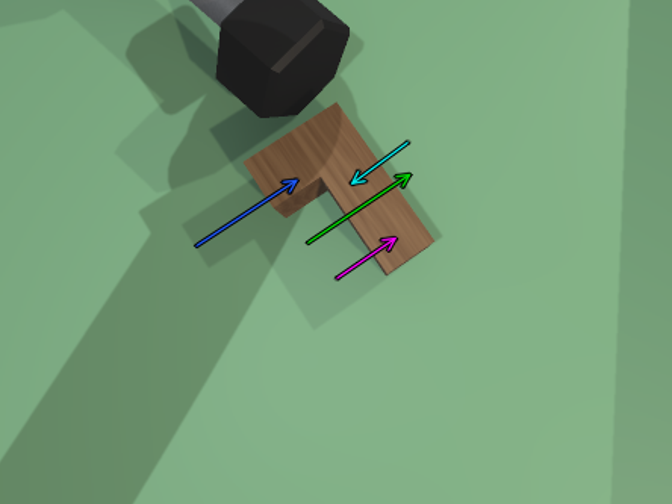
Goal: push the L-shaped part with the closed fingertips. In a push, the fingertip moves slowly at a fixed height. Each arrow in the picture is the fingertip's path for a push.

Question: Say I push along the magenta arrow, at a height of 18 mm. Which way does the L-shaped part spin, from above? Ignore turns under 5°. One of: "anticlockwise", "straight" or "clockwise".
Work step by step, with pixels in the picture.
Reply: The push goes from (337, 278) to (395, 238).
In the picture, it goes mostly right.
The center of mass is at (344, 188).
The push's line passes below the center of mass.
Pushing right, below the center of mass, turns it counterclockwise.
Answer: anticlockwise
